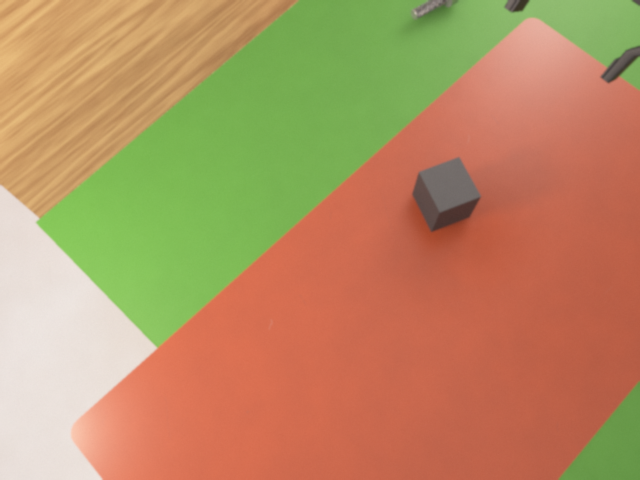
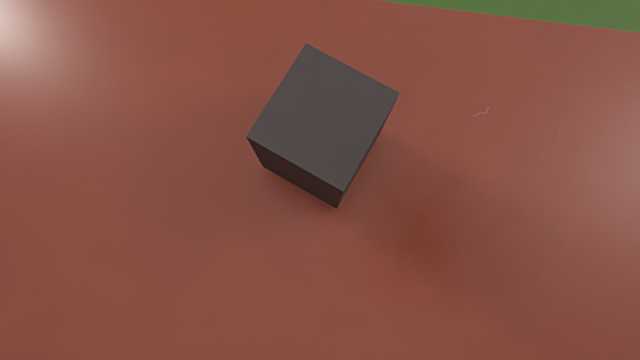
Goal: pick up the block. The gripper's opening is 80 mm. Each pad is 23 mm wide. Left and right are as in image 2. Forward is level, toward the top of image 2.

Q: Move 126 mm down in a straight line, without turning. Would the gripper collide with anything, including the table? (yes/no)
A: no
